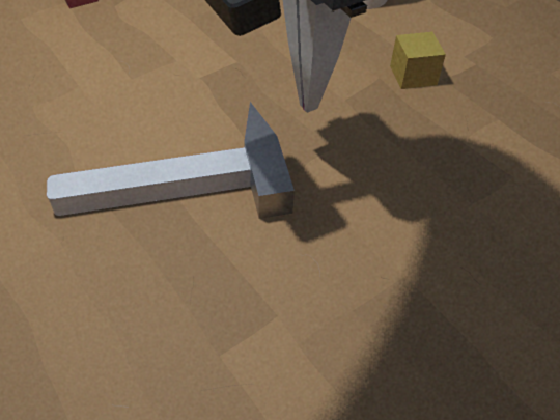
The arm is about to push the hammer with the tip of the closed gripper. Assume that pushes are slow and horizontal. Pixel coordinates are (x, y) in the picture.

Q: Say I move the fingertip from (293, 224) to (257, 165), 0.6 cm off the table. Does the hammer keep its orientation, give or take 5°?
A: No
